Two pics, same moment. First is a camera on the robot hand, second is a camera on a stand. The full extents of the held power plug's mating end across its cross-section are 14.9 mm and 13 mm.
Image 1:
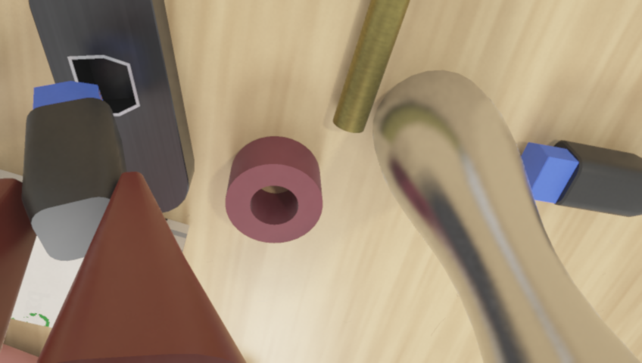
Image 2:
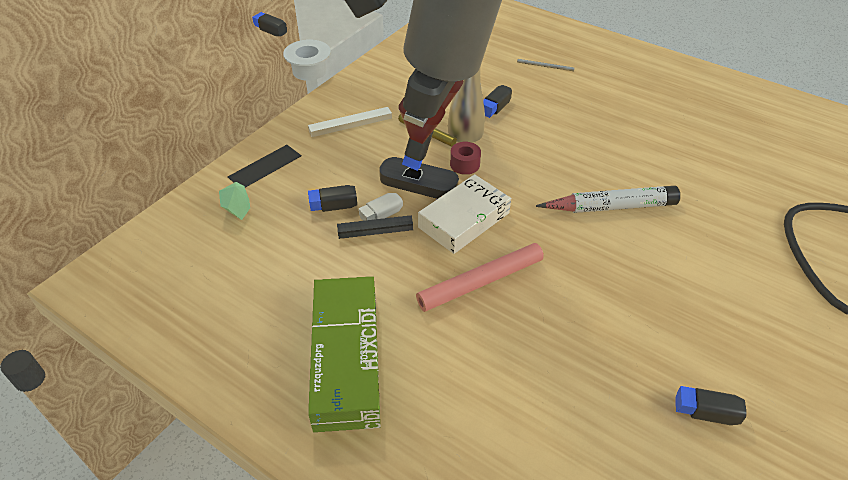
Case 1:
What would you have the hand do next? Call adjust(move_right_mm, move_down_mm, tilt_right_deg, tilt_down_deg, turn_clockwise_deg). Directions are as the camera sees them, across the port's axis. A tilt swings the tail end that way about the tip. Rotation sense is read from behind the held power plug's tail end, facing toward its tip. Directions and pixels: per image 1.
adjust(3.6, -0.3, -18, -10, 0)
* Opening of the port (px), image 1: (106, 86)
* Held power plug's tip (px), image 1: (75, 108)
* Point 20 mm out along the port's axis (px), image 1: (79, 121)
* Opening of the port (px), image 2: (413, 173)
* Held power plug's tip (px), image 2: (411, 165)
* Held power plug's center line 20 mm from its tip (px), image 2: (418, 145)
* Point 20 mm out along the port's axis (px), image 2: (413, 156)
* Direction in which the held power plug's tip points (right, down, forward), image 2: [-0.28, 0.80, 0.53]
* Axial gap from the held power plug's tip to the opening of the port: 12 mm
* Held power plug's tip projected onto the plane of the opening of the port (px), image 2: (412, 175)
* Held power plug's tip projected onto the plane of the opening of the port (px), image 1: (92, 88)
